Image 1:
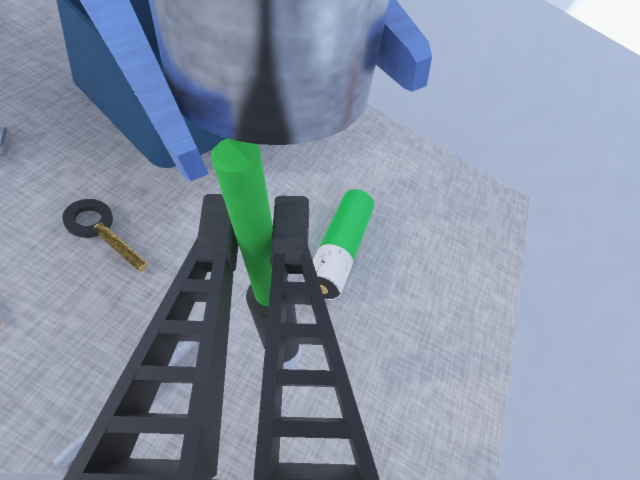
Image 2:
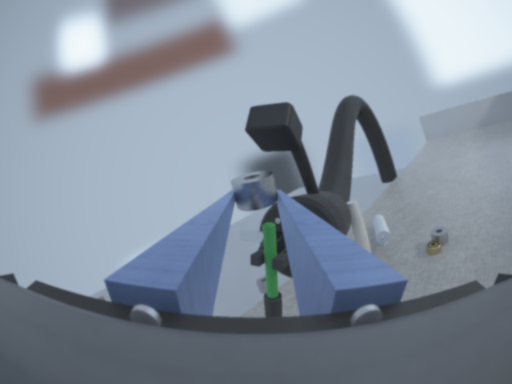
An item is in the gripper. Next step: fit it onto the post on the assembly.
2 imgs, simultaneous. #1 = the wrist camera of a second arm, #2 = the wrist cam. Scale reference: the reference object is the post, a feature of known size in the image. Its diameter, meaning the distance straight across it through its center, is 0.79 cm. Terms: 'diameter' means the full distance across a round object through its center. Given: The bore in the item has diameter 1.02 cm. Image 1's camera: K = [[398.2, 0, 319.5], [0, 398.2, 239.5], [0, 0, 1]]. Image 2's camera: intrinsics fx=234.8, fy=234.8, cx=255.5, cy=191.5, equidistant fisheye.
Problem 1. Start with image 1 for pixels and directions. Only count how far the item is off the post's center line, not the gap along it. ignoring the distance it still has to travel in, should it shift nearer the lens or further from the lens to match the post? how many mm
further from the lens, 2.4 mm
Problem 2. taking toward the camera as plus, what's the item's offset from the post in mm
+2.4 mm
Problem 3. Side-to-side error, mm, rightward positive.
6.7 mm
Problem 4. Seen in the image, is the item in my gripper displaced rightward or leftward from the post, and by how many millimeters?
Rightward, 6.7 mm
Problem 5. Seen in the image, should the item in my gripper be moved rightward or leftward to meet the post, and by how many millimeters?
Leftward, 6.7 mm
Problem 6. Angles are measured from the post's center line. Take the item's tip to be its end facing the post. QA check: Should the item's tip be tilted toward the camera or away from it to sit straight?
The tip should be tilted 5.4° away from the camera.
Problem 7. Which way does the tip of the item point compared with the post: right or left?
Left
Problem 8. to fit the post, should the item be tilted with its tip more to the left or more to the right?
right
